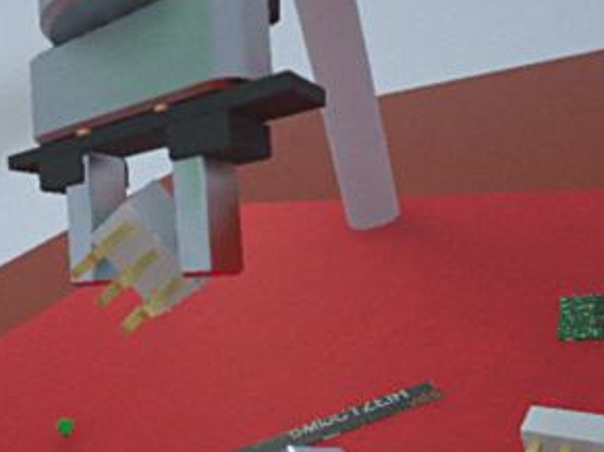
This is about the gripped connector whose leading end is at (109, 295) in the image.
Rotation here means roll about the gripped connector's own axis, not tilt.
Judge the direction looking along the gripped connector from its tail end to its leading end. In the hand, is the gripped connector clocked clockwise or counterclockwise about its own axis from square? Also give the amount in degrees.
clockwise, 25°
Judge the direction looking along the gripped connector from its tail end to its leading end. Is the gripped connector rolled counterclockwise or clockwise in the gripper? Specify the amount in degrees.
clockwise, 25°
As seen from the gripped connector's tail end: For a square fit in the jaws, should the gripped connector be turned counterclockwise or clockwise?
counterclockwise
